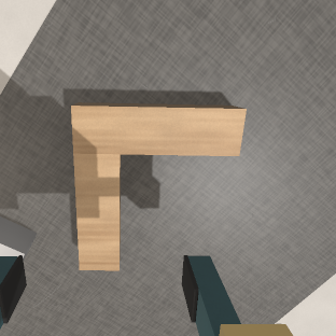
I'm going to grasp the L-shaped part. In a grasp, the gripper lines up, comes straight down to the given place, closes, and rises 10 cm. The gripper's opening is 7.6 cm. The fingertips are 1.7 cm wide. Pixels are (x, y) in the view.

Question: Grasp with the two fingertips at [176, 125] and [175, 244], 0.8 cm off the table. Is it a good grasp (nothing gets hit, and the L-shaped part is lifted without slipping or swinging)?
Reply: No.
